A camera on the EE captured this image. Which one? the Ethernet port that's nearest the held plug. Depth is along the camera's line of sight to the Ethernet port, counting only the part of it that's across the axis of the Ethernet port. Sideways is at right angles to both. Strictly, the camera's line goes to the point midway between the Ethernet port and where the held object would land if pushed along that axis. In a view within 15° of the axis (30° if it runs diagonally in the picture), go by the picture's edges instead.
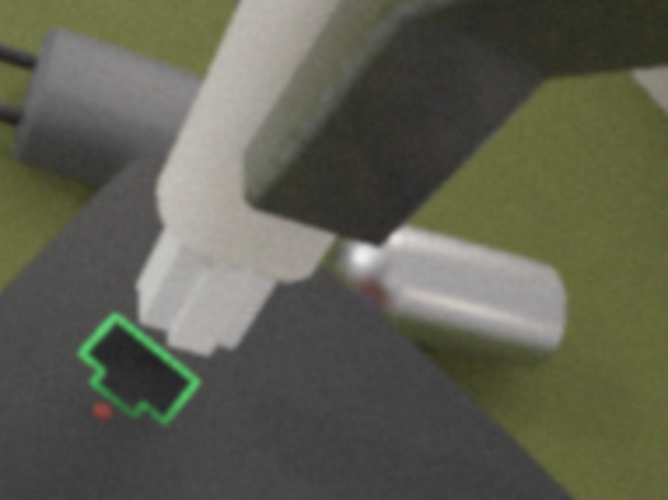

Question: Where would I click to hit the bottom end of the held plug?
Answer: (185, 316)
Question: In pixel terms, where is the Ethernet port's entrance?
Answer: (139, 367)
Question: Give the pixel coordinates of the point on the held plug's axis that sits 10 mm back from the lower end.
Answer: (218, 257)
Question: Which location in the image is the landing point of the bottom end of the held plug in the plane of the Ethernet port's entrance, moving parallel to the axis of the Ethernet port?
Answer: (156, 358)
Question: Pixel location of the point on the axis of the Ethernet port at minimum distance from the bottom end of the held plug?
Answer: (167, 326)
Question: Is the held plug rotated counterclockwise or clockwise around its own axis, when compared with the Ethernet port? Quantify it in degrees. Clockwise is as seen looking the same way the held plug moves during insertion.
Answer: 31 degrees counterclockwise
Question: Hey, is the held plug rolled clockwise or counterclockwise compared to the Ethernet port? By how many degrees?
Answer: 31 degrees counterclockwise
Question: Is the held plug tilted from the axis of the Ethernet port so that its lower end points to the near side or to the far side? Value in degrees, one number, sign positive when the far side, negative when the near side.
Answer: -9
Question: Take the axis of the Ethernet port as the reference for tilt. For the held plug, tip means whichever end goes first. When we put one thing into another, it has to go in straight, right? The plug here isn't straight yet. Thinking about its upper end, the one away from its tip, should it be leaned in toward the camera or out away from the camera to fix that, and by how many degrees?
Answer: In toward the camera, 9 degrees.
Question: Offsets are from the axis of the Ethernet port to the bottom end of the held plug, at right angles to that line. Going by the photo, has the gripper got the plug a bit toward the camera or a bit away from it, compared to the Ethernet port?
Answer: A bit away from the camera, 2.8 mm.
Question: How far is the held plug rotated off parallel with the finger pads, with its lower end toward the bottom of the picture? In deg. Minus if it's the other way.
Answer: 12
